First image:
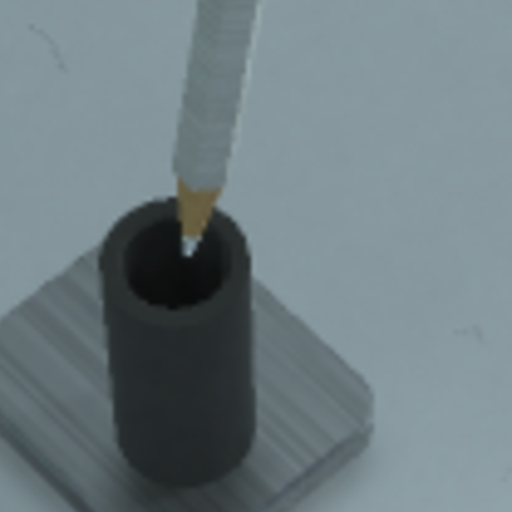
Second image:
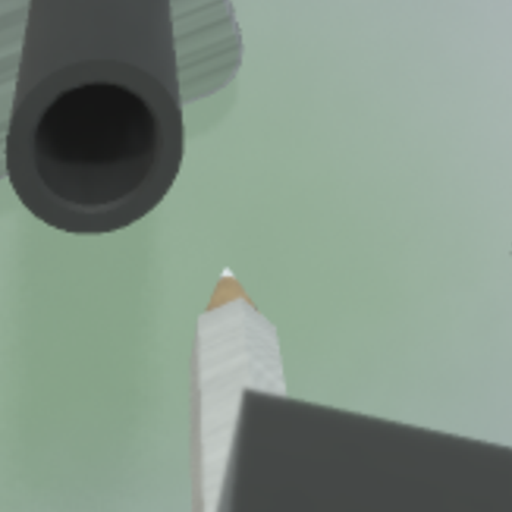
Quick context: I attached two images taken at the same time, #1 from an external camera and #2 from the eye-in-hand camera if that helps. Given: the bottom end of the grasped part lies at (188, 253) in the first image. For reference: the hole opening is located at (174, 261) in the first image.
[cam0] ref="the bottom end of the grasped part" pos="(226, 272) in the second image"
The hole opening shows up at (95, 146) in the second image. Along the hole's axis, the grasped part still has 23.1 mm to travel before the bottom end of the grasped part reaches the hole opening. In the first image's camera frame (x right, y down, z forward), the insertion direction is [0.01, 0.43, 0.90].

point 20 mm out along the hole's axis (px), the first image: (169, 178)
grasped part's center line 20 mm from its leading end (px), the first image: (205, 151)
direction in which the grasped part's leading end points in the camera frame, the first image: [-0.13, 0.53, 0.84]
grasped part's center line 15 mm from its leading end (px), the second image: (232, 336)
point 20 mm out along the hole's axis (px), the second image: (92, 238)
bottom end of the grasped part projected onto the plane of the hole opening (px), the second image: (210, 163)
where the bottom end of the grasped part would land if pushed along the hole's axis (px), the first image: (193, 347)

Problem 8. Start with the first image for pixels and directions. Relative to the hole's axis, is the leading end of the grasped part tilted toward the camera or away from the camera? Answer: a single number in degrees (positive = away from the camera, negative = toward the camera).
-6

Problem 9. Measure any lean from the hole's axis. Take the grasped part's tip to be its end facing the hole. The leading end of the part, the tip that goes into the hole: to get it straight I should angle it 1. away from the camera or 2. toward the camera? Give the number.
1

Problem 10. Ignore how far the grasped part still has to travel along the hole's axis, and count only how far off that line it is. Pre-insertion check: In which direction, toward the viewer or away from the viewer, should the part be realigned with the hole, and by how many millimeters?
Away from the viewer, 13.5 mm

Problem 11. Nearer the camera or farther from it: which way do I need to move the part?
Farther from it.

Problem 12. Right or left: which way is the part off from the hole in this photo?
It's off to the right.

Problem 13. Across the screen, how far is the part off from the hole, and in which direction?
1.8 mm to the right
